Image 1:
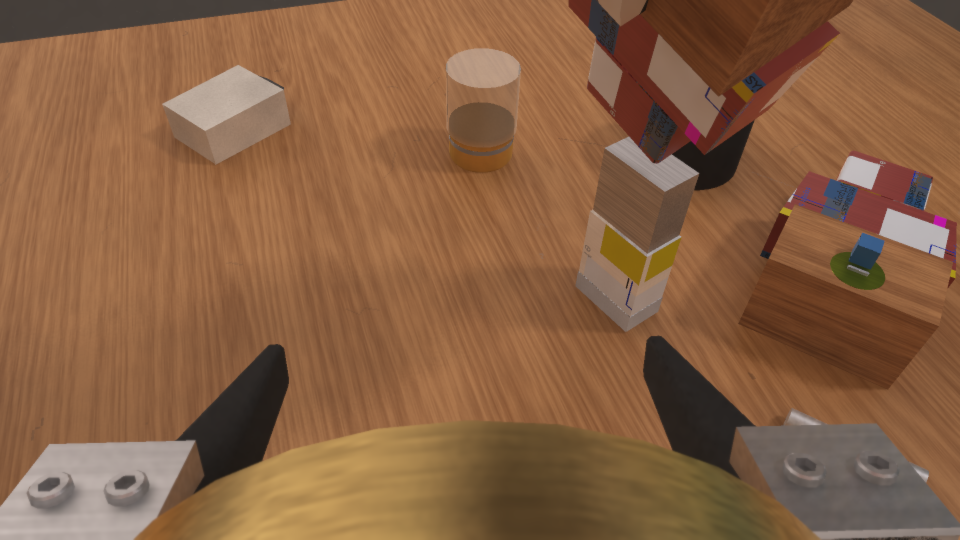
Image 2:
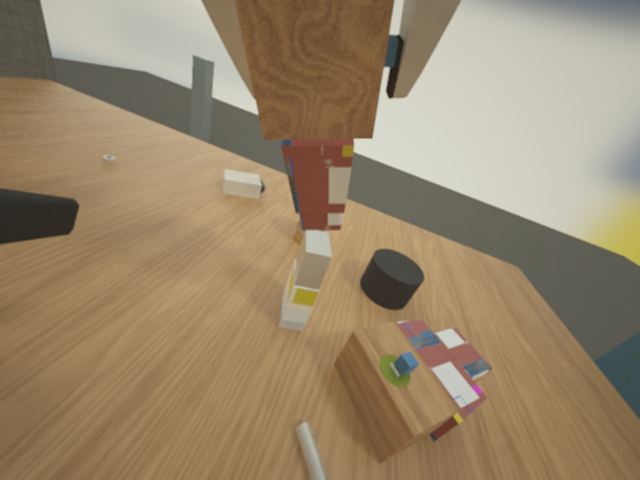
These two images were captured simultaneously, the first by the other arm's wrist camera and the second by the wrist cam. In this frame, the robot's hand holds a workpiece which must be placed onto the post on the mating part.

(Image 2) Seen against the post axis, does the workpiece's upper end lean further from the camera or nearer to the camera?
nearer

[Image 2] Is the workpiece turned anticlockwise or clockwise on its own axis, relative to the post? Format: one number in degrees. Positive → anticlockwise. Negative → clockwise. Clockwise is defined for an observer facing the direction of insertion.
-1

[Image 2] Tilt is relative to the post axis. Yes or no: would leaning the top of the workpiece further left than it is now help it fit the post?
no

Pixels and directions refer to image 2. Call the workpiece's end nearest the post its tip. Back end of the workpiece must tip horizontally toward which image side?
Right

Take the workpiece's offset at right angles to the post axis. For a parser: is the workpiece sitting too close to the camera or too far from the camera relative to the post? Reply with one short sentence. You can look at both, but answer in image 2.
It is too far from the camera.

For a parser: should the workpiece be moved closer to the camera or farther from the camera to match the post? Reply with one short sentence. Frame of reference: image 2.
It should be moved closer to the camera.

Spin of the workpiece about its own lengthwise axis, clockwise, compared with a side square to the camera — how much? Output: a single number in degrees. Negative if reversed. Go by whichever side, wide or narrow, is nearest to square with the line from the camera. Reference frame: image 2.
+1
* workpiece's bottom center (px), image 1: (647, 105)
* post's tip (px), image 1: (651, 160)
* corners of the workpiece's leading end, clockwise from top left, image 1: (584, 86), (641, 48), (713, 125), (654, 166)
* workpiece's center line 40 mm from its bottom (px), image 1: (680, 13)
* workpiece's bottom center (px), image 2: (321, 209)
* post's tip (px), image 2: (318, 241)
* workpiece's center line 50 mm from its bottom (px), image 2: (319, 117)
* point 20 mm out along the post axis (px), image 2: (329, 211)
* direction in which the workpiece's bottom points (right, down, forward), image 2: [0.02, 0.62, 0.79]
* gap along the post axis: 19 mm
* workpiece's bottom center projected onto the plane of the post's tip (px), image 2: (311, 237)
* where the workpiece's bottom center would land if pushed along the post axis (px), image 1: (635, 160)

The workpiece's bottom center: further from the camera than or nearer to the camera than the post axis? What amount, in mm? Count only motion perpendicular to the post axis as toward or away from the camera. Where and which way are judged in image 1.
nearer, 2 mm

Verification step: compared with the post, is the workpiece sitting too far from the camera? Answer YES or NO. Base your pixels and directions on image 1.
NO

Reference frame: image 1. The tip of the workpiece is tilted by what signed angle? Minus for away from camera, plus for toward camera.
-26°

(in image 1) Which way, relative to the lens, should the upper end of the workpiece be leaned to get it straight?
Away from the lens
